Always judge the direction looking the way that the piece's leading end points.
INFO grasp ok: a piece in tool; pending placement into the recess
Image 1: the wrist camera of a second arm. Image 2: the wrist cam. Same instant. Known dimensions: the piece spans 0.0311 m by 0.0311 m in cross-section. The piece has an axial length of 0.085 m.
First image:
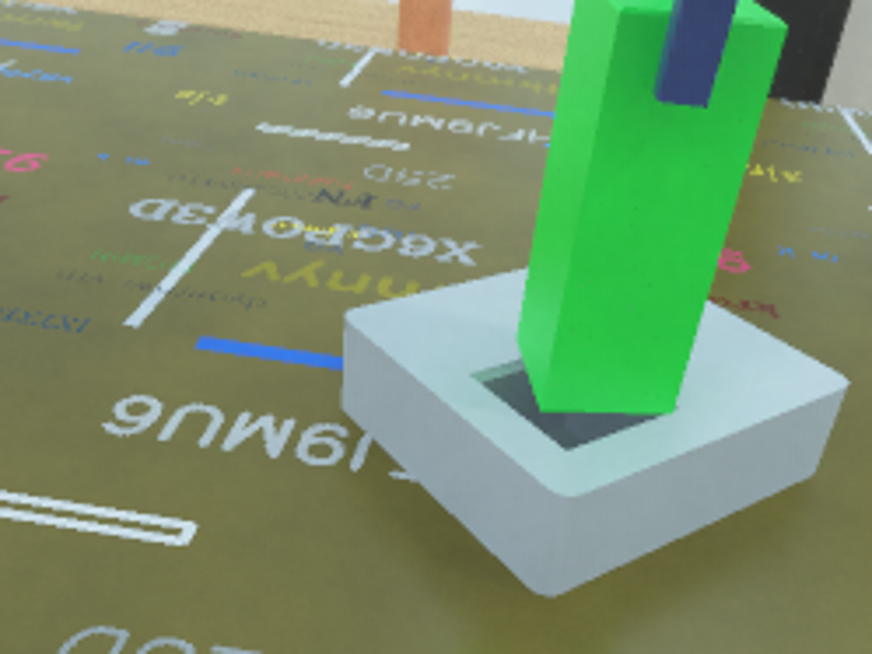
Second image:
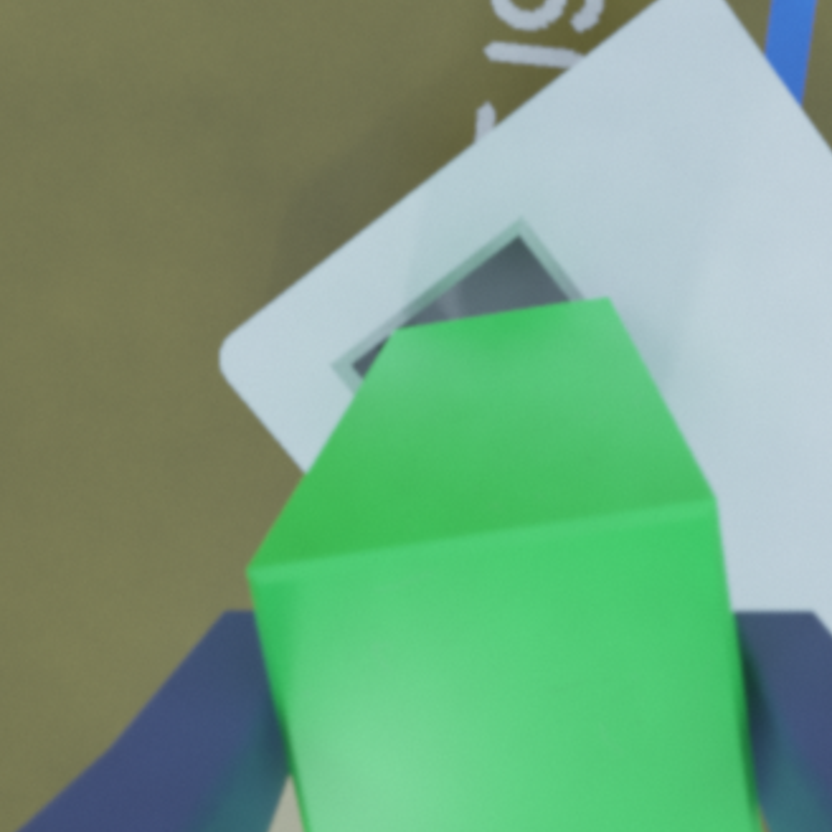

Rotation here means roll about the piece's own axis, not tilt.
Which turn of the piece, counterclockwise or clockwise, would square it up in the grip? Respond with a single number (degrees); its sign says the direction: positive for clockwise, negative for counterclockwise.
9
